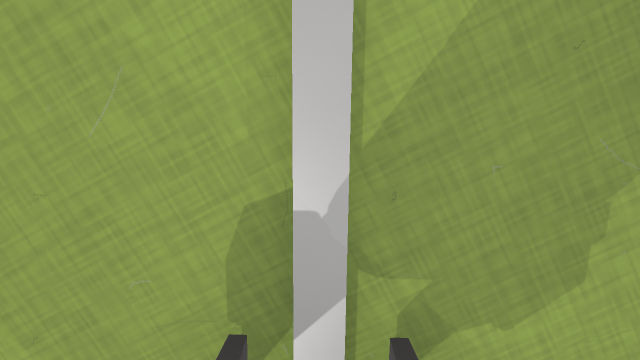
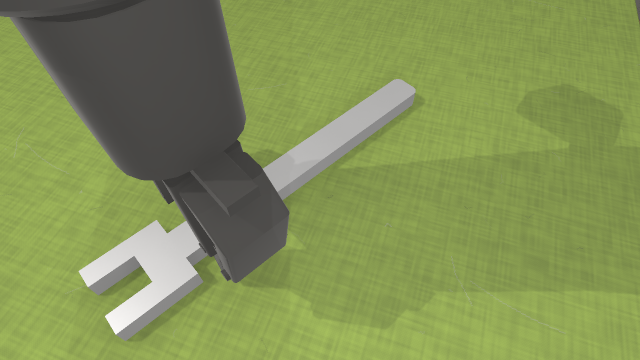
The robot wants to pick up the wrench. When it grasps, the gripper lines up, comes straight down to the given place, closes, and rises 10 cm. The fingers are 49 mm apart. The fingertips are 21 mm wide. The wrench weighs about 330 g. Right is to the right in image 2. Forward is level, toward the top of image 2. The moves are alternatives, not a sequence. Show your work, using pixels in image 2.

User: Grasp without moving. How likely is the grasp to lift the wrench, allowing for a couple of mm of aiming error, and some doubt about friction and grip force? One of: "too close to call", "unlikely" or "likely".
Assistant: Open fingertips: [186, 193] and [239, 256]
Their height above the table: 8 mm
Way in: clear.
The fingers overlap it by 3 mm from their tips.
Width at the pads: 17 mm
Once gripped, the pads press on it head-on.
Weight: about 330 g
Center of mass: [268, 187], 35 mm horizontally from the middle of where it's gripped
The pads can hold that.
Answer: likely

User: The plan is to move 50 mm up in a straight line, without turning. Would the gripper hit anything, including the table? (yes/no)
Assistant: Path of the gripper's tip: [211, 223] to [182, 161]
Height above the table: 8 mm to 57 mm
Nothing is in the way.
Answer: no

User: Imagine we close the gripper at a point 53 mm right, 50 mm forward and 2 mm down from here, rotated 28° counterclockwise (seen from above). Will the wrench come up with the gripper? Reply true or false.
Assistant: Open fingertips: [278, 138] and [358, 160]
Their height above the table: 6 mm
Way in: clear.
The fingers overlap it by 4 mm from their tips.
Width at the pads: 29 mm
Once gripped, the pads press on it head-on.
Weight: about 330 g
Center of mass: [268, 187], 38 mm horizontally from the middle of where it's gripped
The pads can hold that.
Answer: true

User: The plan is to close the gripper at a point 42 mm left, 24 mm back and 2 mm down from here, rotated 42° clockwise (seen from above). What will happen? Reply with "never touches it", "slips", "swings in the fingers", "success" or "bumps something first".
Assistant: Open fingertips: [98, 324] and [130, 225]
Their height above the table: 6 mm
Way in: a finger hits the wrench at [108, 322].
Answer: bumps something first

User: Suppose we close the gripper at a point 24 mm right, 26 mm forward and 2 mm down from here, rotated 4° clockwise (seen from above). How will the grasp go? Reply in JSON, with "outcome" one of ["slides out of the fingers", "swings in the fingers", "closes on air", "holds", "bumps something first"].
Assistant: Open fingertips: [241, 156] and [290, 214]
Their height above the table: 5 mm
Way in: clear.
The fingers overlap it by 5 mm from their tips.
Width at the pads: 18 mm
Once gripped, the pads press on it head-on.
Weight: about 330 g
Center of mass: [268, 187], 0 mm horizontally from the middle of where it's gripped
The pads can hold that.
Answer: {"outcome": "holds"}
